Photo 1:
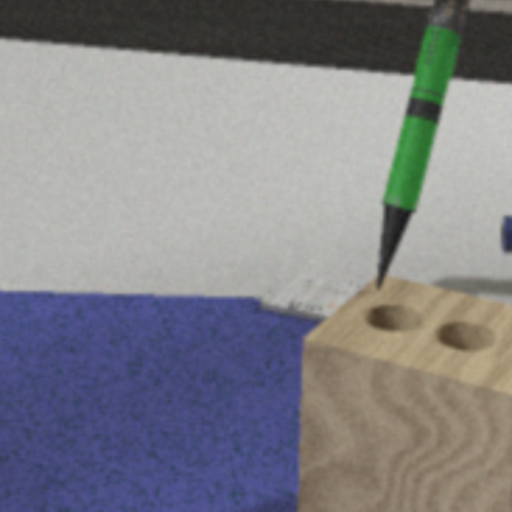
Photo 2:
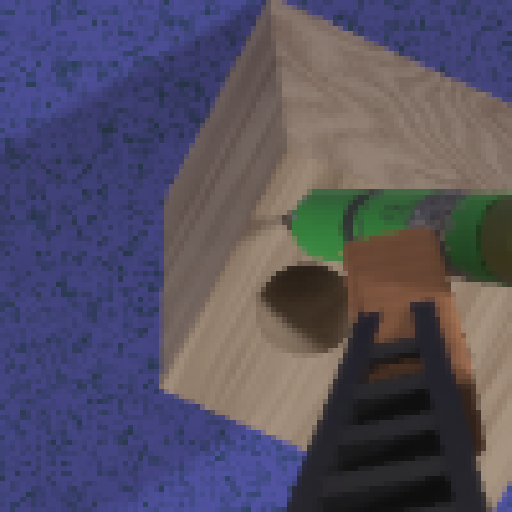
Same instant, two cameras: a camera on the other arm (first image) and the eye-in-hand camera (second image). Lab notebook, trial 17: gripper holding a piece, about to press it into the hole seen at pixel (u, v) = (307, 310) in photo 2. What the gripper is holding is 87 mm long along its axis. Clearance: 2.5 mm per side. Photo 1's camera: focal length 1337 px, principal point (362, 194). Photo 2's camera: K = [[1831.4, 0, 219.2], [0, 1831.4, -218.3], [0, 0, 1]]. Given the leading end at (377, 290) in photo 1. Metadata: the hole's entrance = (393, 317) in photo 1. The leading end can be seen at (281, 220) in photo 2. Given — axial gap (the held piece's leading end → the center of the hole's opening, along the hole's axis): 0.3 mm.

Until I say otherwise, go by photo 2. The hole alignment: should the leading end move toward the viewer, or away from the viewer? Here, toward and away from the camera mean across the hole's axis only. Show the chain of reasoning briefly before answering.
Photo 2: leading end at (281, 220), hole at (307, 310)
Photo 1: leading end at (377, 290), hole at (393, 317)
Let g be the gap along the axis, d the offset away from photo 2's camera, and s the offset to the right in photo 2
s ≈ -1.9 mm
In photo 2 it looks -11.1 mm out along the axis: 0.5 g + 0.86 d + 0.01 s = -11.1
In photo 1 it looks 5.9 mm out along the axis: 0.9 g - 0.44 d + 0.07 s = 5.9
Solving: g = 0.3 mm, d = -13.1 mm
Final answer: Away
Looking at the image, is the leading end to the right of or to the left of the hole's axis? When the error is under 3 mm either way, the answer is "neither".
neither
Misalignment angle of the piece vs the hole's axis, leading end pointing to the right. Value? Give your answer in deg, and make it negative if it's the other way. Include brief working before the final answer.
Leading end at (281, 220)
50 mm back along its center line: (410, 231)
If it were straight, that would be at (305, 459)
The difference has a component of 129.6 px to the right
At about 10.02 px/mm, that's 129.6 / 10.02 = 12.9 mm
Its rear end leans asin(12.9 / 50) = 15° that way, so its leading end points to the left
Final answer: -15
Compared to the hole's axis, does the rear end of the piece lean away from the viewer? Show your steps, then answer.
Leading end at (281, 220)
50 mm back along its center line: (410, 231)
If it were straight, that would be at (305, 459)
The difference has a component of 182.0 px toward the viewer
At about 8.96 px/mm, that's 182.0 / 8.96 = 20.3 mm
Its rear end leans asin(20.3 / 50) = 24° that way, so its leading end points away from the viewer
Final answer: No
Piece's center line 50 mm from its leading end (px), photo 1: (432, 75)
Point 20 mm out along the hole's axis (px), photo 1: (398, 231)
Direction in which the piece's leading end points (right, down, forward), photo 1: [-0.25, 0.96, -0.09]
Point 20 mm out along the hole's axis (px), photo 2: (317, 399)
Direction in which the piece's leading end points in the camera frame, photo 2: [-0.23, 0.21, 0.95]
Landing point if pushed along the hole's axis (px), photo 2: (281, 219)
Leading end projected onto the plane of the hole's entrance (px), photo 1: (377, 291)
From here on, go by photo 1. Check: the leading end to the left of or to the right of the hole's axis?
Left
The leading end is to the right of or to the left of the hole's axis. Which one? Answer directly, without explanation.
Left
